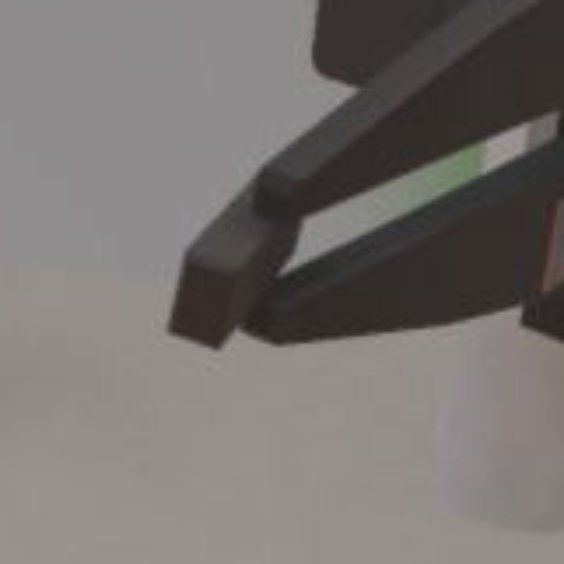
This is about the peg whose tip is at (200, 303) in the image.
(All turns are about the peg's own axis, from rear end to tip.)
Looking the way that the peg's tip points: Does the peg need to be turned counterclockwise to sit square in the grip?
no
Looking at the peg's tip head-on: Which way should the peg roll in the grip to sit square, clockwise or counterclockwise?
counterclockwise
